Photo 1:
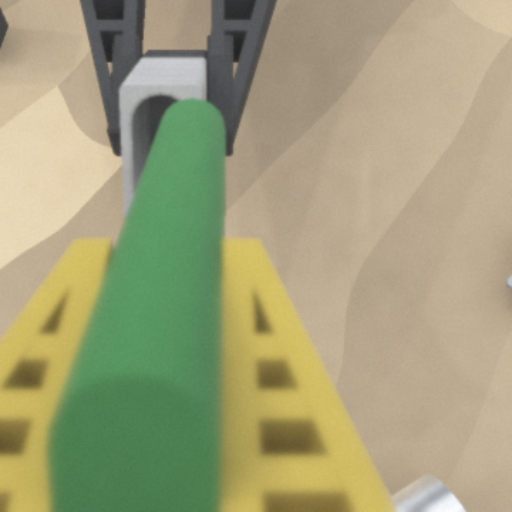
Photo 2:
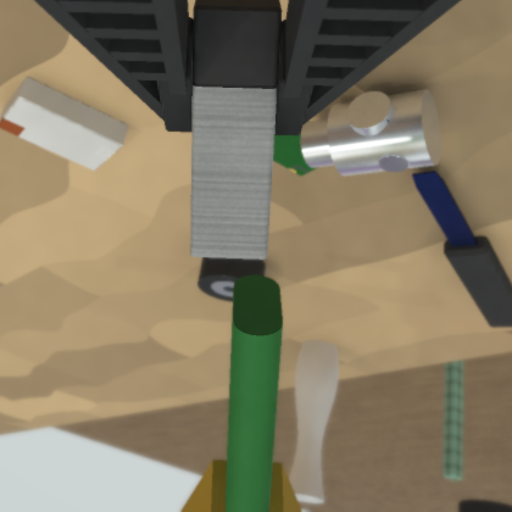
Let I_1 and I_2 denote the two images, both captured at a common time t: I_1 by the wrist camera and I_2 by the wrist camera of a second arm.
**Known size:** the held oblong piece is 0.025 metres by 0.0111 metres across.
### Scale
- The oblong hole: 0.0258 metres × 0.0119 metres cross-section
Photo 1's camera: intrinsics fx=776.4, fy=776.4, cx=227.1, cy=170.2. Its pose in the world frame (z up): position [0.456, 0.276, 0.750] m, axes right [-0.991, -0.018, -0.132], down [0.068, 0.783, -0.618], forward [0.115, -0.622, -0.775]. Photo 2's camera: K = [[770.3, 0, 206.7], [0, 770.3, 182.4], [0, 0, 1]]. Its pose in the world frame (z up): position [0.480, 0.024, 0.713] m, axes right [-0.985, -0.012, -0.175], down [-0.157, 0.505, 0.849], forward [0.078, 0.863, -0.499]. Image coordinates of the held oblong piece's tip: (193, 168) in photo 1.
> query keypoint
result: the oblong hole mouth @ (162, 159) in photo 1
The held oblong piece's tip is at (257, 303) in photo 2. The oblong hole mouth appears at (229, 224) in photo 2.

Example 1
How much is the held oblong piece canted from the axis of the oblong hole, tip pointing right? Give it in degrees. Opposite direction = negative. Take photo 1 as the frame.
0

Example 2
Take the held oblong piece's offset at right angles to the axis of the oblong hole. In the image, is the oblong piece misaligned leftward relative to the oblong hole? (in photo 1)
No

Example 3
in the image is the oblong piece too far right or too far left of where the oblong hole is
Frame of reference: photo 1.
too far right

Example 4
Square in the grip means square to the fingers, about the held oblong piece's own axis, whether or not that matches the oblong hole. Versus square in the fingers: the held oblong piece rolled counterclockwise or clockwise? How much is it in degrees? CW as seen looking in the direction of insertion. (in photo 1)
0°

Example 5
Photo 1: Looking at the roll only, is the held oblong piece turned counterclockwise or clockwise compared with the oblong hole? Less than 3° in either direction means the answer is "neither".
neither

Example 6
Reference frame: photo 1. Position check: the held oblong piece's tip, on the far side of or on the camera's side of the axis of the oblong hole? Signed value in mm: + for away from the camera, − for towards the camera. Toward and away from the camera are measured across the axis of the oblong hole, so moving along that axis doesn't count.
-5

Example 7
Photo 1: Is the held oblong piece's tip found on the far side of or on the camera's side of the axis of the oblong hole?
camera's side
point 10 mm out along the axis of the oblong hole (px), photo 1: (157, 173)
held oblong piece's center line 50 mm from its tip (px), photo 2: (248, 467)
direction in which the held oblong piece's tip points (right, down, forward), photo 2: [0.02, -0.91, -0.42]
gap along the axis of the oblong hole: 18 mm
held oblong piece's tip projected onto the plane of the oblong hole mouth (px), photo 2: (261, 233)
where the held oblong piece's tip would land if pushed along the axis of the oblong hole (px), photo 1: (197, 142)
